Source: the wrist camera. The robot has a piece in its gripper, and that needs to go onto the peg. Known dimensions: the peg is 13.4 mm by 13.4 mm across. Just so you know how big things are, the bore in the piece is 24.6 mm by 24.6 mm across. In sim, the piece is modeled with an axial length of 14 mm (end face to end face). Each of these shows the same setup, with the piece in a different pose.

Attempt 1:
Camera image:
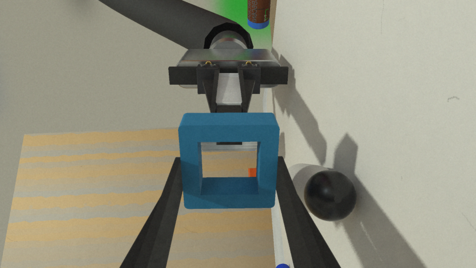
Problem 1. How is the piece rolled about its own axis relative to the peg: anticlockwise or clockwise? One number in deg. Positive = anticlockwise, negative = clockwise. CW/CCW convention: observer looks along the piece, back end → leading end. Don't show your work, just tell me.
0

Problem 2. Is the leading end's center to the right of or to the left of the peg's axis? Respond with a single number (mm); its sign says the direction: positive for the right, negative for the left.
0

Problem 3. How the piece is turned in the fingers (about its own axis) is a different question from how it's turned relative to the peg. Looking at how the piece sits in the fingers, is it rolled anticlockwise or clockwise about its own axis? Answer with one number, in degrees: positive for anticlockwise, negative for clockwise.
0
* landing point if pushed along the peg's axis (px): [229, 134]
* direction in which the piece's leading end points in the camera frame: [-0.03, -0.41, 0.91]
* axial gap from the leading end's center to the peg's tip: 20 mm

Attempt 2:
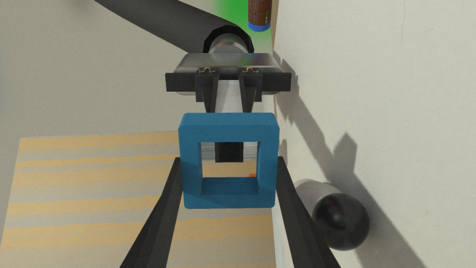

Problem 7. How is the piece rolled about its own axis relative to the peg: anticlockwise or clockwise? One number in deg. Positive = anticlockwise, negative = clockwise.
0

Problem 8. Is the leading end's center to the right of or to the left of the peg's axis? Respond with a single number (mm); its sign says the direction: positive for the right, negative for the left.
0

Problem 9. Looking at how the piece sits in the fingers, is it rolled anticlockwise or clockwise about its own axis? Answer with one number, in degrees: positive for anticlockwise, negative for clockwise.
0
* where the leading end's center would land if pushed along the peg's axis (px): [229, 148]
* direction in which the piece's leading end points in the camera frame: [-0.03, -0.41, 0.91]
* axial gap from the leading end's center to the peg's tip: 5 mm

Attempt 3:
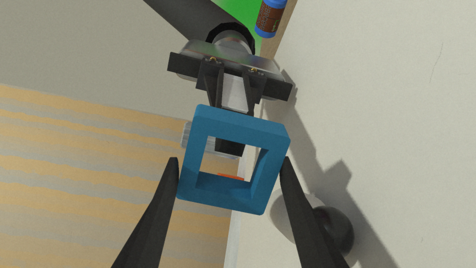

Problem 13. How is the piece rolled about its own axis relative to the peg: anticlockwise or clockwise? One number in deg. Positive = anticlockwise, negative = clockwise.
0

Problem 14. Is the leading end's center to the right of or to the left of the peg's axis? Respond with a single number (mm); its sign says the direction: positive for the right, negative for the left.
-1

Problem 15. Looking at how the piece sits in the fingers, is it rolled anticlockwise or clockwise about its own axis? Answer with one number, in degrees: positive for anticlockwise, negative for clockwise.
-15
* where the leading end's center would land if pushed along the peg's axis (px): [230, 147]
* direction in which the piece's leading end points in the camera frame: [-0.03, -0.41, 0.91]
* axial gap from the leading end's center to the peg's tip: 6 mm

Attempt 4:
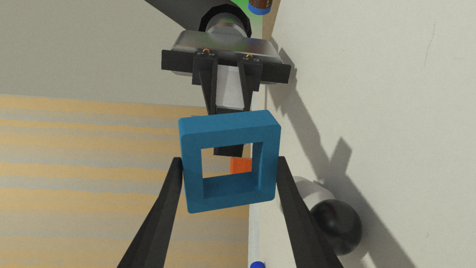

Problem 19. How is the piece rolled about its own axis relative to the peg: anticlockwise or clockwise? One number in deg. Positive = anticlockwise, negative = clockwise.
7

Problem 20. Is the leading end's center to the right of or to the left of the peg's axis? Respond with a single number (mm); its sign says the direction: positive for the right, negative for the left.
-2

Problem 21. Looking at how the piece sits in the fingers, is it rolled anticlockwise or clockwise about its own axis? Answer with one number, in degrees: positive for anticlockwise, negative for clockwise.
0
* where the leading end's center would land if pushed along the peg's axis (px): [225, 147]
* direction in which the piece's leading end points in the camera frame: [-0.24, -0.49, 0.84]
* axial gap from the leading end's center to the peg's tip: 4 mm

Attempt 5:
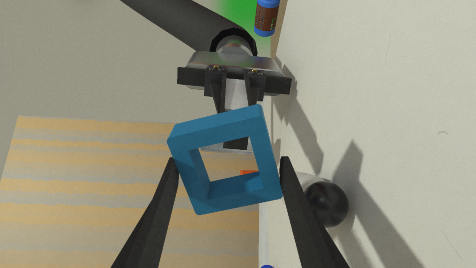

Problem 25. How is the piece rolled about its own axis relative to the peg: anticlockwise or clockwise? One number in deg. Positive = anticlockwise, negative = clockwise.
21

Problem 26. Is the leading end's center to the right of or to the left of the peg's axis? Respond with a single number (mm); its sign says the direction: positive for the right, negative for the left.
-4

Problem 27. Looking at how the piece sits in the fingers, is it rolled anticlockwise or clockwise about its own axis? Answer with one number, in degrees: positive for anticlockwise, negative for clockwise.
15
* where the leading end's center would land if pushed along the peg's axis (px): [229, 126]
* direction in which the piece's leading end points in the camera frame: [0.02, -0.42, 0.91]
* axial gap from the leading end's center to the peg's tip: 30 mm

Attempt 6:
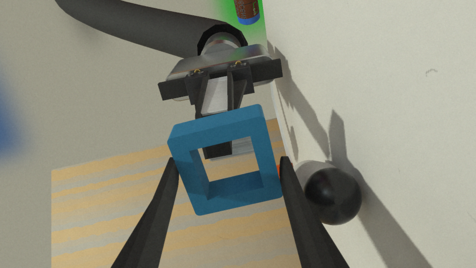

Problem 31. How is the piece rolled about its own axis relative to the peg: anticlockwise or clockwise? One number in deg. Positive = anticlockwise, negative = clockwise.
4

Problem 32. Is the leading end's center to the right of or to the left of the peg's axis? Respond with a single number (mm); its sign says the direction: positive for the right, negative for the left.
6

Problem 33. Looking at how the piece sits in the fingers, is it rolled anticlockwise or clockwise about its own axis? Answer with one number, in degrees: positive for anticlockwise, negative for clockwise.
15
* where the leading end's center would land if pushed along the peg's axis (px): [227, 145]
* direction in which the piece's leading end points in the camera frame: [-0.02, -0.43, 0.90]
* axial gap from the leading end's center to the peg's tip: 8 mm
